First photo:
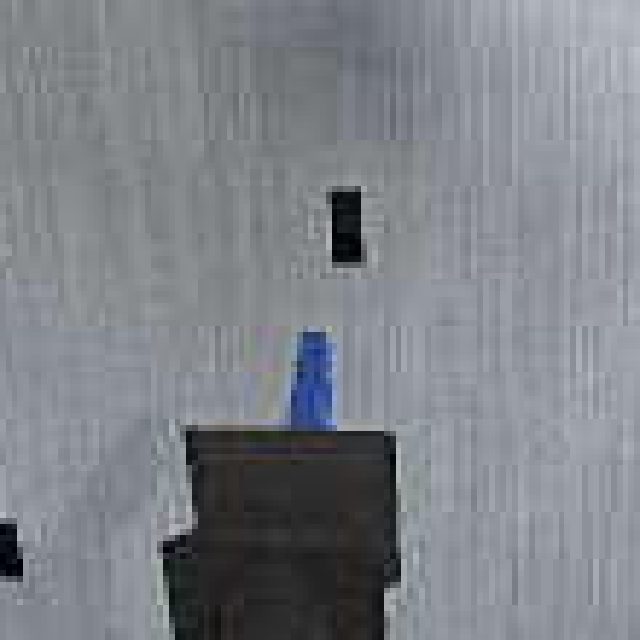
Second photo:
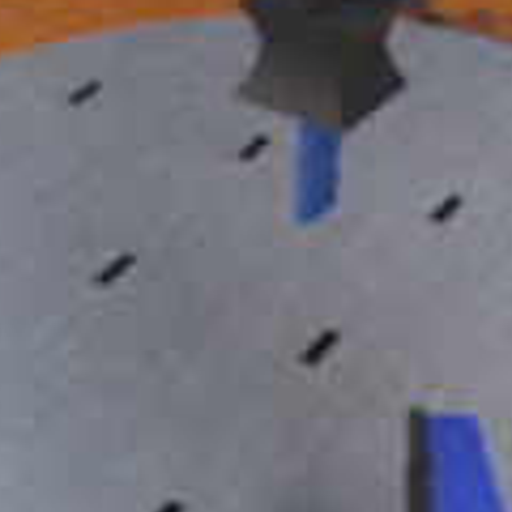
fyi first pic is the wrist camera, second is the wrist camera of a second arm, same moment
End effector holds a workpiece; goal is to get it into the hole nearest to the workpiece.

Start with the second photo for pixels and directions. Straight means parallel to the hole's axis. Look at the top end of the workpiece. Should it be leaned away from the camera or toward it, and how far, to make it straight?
Toward the camera, 4 degrees
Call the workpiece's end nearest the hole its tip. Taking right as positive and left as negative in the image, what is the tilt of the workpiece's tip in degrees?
-5°
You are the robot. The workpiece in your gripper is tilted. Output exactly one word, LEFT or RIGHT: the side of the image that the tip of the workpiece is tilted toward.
LEFT
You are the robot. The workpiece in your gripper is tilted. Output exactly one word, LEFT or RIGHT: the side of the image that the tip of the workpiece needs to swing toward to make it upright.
RIGHT
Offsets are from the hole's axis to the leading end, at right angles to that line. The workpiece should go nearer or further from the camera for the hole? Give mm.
Further, 1.4 mm.
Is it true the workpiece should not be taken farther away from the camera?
No
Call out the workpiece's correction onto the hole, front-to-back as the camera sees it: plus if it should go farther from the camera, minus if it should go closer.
+1.4 mm
